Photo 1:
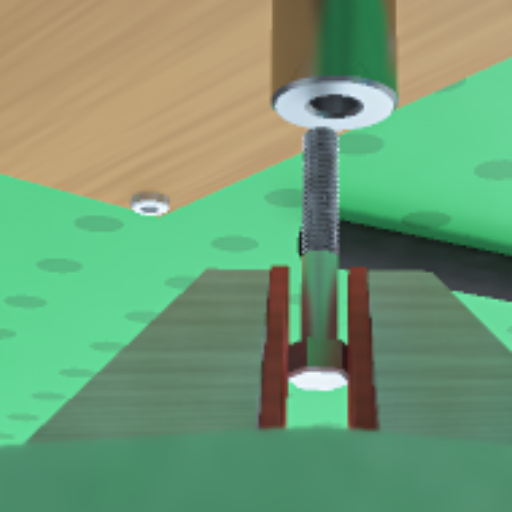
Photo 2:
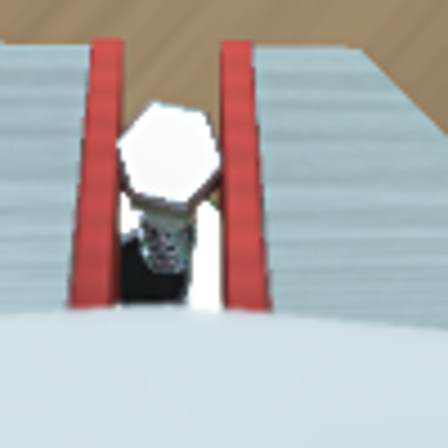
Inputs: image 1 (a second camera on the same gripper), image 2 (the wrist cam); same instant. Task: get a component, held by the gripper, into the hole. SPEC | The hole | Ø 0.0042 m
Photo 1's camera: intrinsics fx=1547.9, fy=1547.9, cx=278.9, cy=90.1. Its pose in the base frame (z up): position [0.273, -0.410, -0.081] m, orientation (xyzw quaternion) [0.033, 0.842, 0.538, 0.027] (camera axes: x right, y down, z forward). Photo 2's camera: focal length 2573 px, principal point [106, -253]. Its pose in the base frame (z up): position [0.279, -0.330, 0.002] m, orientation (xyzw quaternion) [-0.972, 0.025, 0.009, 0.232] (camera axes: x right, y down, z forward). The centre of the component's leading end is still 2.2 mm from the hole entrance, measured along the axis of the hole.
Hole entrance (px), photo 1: [334, 106]
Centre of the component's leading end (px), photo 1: [321, 134]
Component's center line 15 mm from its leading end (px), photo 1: [319, 304]
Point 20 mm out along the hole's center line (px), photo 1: [335, 341]
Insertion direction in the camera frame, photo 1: [0.01, -0.91, 0.42]
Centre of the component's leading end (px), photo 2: [168, 247]
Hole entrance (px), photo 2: [147, 270]
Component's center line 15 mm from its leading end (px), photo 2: [168, 184]
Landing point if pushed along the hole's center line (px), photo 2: [168, 258]
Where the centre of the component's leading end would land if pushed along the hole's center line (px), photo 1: [321, 110]
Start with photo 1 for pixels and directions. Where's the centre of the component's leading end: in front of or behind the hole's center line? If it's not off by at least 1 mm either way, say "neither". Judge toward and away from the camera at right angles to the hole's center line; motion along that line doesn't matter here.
neither
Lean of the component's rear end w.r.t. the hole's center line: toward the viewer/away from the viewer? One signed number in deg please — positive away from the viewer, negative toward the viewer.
-4.4
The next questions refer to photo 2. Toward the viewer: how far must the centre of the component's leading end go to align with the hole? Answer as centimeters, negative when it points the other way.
0.06
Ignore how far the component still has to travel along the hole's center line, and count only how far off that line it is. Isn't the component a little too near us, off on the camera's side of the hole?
No
